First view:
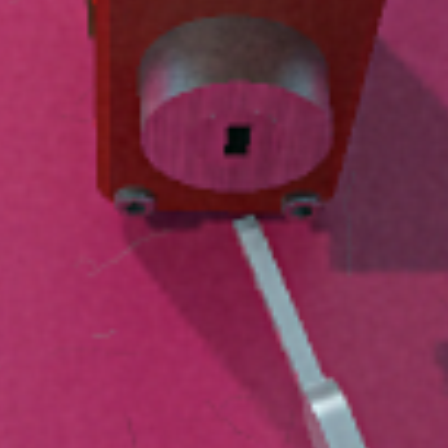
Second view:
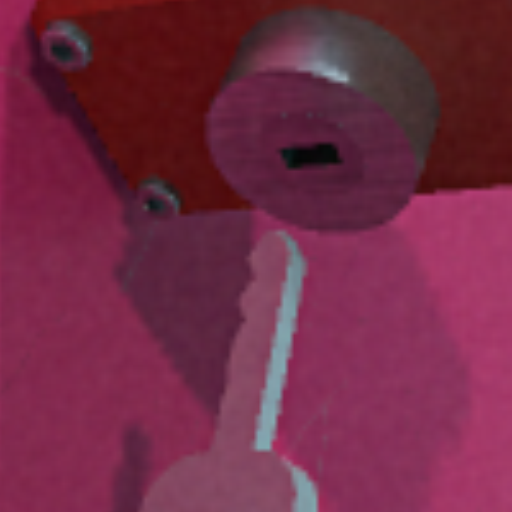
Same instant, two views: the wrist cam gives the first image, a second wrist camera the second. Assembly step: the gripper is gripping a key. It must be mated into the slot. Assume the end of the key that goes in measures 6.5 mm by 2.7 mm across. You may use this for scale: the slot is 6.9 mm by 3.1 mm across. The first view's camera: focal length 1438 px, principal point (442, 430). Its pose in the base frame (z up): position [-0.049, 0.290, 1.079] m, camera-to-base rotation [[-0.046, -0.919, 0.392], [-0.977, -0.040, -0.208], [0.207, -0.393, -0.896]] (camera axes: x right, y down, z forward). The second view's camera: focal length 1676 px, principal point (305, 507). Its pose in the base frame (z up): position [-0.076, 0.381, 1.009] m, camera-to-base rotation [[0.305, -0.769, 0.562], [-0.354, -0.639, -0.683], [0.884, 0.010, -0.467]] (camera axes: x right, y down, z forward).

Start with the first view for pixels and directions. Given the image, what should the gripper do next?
Tilt the key's rear end 17° to the left and 3° nearer to the camera, pivoting on its tip. Roll it 10° clockwise, as seen from its rear end. Then push it straight in.
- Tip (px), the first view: (243, 222)
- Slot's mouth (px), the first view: (237, 140)
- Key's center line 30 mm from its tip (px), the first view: (331, 432)
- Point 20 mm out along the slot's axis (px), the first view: (246, 276)
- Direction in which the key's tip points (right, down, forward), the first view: [-0.39, -0.88, 0.28]
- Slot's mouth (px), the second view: (310, 155)
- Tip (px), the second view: (279, 235)
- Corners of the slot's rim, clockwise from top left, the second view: (277, 148), (333, 142), (343, 163), (288, 168)
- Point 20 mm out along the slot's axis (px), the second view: (256, 289)
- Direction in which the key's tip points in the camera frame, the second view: [0.17, -0.95, 0.28]
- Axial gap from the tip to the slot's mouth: 12.2 mm
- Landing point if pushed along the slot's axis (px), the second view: (311, 156)
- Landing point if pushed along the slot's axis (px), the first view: (238, 139)
